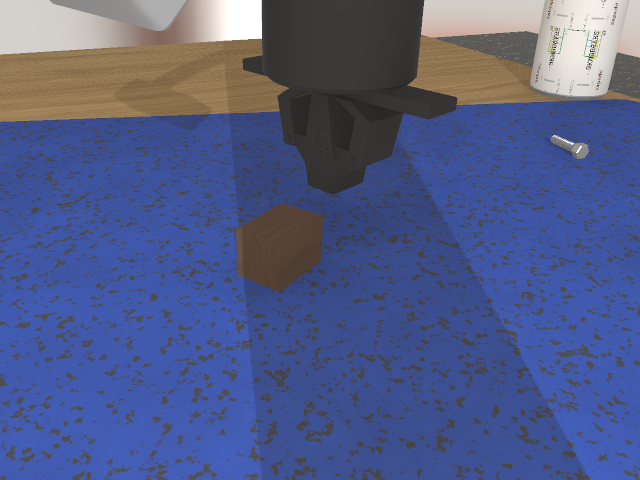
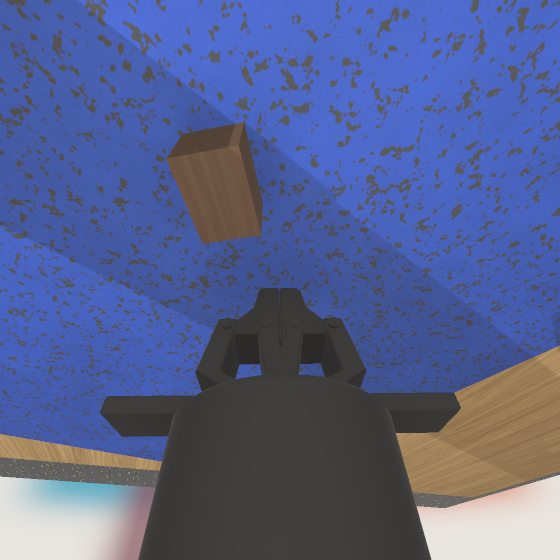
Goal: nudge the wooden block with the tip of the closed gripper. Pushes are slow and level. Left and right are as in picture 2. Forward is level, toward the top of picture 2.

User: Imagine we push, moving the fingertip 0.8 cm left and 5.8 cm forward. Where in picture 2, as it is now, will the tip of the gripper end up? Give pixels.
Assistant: (256, 190)

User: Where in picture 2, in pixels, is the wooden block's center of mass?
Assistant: (222, 185)

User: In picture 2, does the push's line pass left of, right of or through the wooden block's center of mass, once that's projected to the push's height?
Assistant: Right of it

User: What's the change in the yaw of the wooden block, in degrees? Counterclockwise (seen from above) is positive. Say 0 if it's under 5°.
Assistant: 33

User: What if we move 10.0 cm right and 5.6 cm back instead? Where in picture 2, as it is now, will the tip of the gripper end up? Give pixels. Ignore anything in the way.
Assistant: (445, 367)

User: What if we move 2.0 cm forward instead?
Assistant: (279, 274)
